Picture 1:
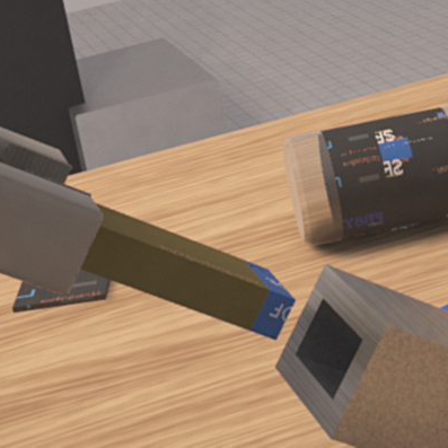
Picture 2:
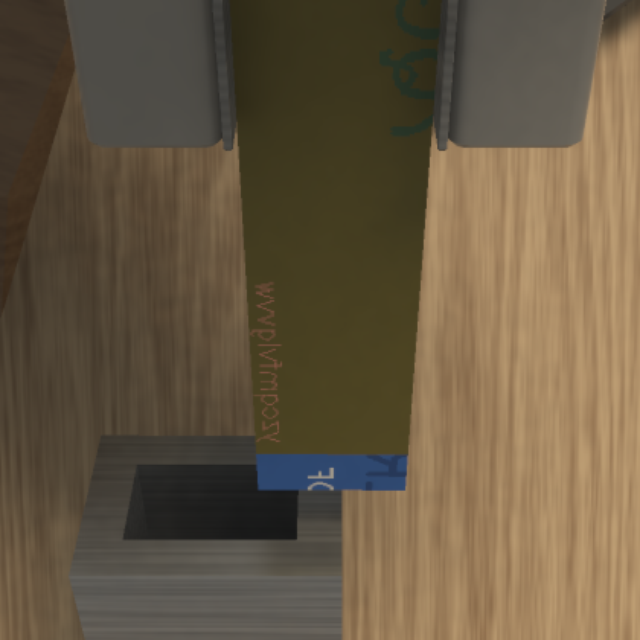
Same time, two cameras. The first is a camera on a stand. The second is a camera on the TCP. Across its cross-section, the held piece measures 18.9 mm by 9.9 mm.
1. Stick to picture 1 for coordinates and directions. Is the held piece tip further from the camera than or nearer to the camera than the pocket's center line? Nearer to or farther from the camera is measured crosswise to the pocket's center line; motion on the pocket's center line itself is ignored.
further

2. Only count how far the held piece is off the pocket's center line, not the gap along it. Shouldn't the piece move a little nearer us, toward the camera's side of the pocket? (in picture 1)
Yes

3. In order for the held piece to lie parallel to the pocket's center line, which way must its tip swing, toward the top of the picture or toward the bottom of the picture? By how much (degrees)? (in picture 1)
0°

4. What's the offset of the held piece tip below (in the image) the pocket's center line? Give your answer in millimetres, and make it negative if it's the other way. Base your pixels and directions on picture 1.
-4.6

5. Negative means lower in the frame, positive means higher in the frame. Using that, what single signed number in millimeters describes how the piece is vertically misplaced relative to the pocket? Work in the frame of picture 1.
+4.6 mm

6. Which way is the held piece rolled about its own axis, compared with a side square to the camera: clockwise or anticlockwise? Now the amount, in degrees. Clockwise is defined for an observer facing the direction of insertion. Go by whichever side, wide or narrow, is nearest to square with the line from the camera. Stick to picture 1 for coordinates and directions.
clockwise, 14°
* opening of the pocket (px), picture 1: (327, 347)
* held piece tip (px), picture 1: (272, 304)
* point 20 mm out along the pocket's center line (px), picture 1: (247, 318)
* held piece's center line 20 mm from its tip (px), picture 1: (193, 274)
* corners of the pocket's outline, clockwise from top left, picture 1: (323, 297), (363, 339), (332, 400), (295, 354)
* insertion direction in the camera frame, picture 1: [0.87, 0.35, 0.36]
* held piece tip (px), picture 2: (331, 463)
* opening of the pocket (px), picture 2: (213, 501)
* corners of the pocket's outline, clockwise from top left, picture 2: (136, 464), (299, 465), (296, 540), (122, 540)
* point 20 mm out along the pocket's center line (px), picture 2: (202, 391)
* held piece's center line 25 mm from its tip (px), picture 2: (333, 312)
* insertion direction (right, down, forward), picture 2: [0.00, 0.74, 0.67]
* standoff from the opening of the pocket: 8.0 mm
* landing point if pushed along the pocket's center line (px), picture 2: (331, 505)
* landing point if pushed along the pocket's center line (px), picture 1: (303, 315)

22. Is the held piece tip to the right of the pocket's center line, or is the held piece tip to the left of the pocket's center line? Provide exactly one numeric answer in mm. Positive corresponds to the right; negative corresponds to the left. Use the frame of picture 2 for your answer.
16.1

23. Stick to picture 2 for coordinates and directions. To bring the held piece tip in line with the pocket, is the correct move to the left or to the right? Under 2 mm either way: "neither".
left
